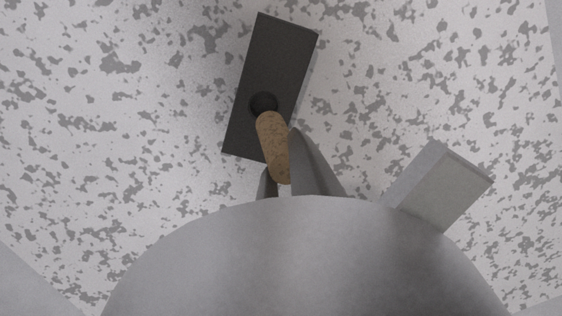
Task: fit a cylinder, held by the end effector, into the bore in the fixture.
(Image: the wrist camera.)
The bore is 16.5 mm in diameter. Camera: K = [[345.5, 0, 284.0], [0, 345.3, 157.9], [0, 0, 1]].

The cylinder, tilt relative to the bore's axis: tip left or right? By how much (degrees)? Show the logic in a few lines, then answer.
Tip at [269, 124]
30 mm back along its center line: [279, 148]
If it were straight, that would be at [271, 147]
The difference has a component of 8.2 px right
At about 2.25 px/mm, that's 8.2 / 2.25 = 3.6 mm
Its rear end leans asin(3.6 / 30) = 7° that way, so its tip points left
Final answer: 7° left
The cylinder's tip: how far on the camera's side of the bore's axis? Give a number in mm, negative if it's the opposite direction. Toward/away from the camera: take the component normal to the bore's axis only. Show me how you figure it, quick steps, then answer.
Tip at [269, 124], bore at [264, 107]
Gap along the axis ≈ 25.1 mm
Pushed straight in, it lands at [268, 110]
Its miss has a component of 3.5 px away from the camera
Scale that way ≈ 1.65 px/mm
Offset = 3.5 / 1.65 = 2.1 mm
Final answer: -2.1
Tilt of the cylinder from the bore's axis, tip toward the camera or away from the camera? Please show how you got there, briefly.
Tip at [269, 124]
30 mm back along its center line: [279, 148]
If it were straight, that would be at [271, 147]
The difference has a component of 2.4 px away from the camera
At about 2.07 px/mm, that's 2.4 / 2.07 = 1.2 mm
Its rear end leans asin(1.2 / 30) = 2° that way, so its tip points toward the camera
Final answer: toward
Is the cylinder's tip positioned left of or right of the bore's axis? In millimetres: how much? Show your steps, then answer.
Tip at [269, 124], bore at [264, 107]
Gap along the axis ≈ 25.1 mm
Pushed straight in, it lands at [268, 110]
Its miss has a component of 4.6 px right
Scale that way ≈ 1.71 px/mm
Offset = 4.6 / 1.71 = 2.7 mm
Final answer: 2.7 mm right
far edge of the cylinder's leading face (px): [270, 137]
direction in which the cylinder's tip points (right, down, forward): [-0.19, -0.45, 0.88]
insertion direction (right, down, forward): [-0.06, -0.42, 0.90]
